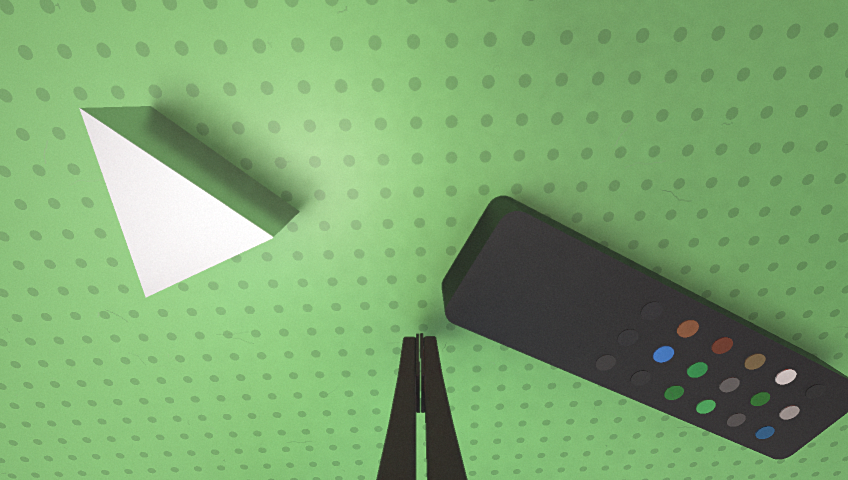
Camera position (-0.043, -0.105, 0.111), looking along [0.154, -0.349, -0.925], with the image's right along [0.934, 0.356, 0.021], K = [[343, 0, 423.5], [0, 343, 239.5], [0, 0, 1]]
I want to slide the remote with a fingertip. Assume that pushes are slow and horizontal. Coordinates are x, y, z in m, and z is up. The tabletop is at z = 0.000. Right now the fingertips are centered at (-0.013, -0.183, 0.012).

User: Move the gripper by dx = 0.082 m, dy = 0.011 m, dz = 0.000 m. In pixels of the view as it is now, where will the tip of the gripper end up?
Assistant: (627, 387)

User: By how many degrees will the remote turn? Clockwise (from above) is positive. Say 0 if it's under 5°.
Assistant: 0

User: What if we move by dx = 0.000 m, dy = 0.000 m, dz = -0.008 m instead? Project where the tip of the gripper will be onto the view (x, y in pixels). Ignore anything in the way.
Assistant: (419, 336)

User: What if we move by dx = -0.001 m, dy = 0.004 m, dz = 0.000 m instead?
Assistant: (420, 340)
